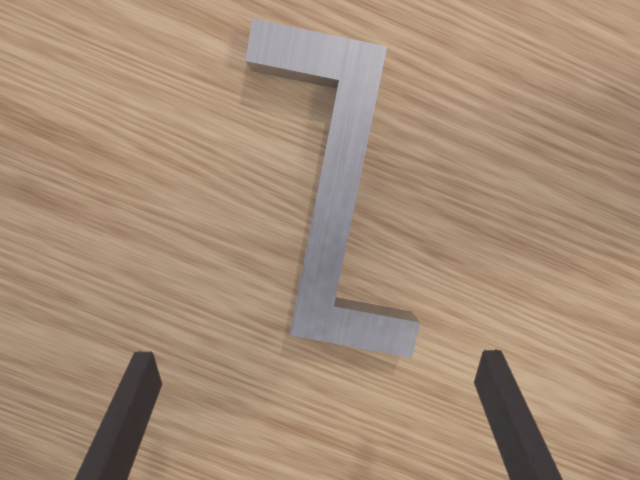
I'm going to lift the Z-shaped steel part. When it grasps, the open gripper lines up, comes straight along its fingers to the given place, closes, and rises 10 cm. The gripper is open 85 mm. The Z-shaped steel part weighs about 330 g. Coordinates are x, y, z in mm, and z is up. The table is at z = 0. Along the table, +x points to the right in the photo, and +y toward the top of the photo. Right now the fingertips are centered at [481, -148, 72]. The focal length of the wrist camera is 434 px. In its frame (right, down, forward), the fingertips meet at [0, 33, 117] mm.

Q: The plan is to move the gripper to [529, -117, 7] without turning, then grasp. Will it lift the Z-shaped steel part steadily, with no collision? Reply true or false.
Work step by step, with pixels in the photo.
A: Open fingertips: [331, 227] and [540, 226]
Their height above the table: 7 mm
Way in: a finger hits the Z-shaped steel part at [328, 253].
Answer: false
